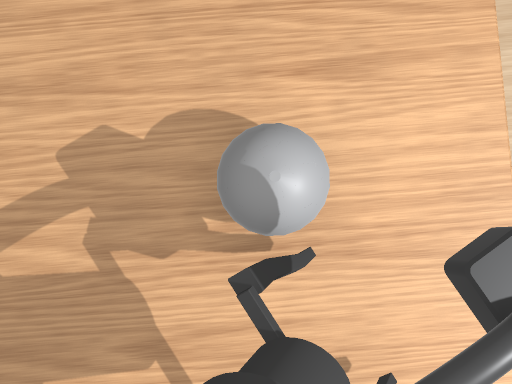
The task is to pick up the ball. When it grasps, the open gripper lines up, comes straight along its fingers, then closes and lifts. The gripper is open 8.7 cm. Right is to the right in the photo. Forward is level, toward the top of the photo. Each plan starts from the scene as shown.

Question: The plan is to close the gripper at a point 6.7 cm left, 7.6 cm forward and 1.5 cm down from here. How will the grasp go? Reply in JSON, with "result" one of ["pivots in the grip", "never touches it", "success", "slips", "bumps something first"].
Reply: {"result": "slips"}

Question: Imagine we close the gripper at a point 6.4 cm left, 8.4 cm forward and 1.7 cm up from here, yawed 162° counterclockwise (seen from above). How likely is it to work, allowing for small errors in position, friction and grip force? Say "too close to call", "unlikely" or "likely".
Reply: likely

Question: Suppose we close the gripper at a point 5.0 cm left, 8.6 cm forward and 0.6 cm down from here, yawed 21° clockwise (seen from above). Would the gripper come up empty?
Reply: No
